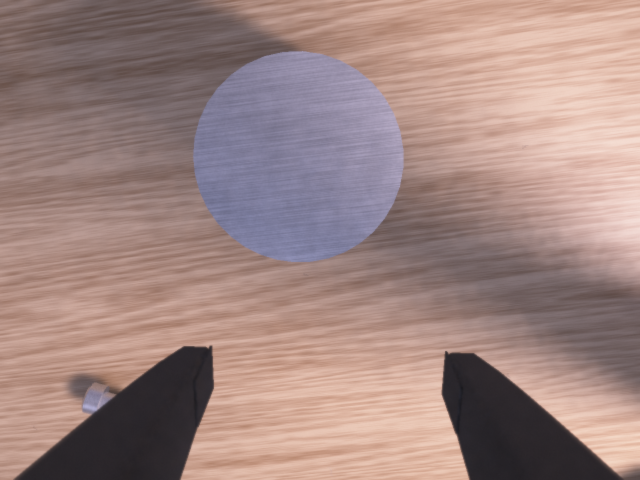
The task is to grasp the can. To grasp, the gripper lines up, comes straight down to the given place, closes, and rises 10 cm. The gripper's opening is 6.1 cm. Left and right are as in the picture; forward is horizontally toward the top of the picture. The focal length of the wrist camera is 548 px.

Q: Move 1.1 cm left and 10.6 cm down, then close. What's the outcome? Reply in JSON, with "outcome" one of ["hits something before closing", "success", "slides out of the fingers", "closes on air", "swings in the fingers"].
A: {"outcome": "slides out of the fingers"}

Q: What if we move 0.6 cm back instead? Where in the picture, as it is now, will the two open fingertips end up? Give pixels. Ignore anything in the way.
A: (214, 387) and (441, 393)

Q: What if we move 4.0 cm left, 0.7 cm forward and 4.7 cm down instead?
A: (126, 279) and (302, 283)

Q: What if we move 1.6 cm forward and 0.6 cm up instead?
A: (205, 322) and (451, 328)

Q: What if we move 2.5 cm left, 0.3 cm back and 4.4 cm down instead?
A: (168, 311) and (345, 315)
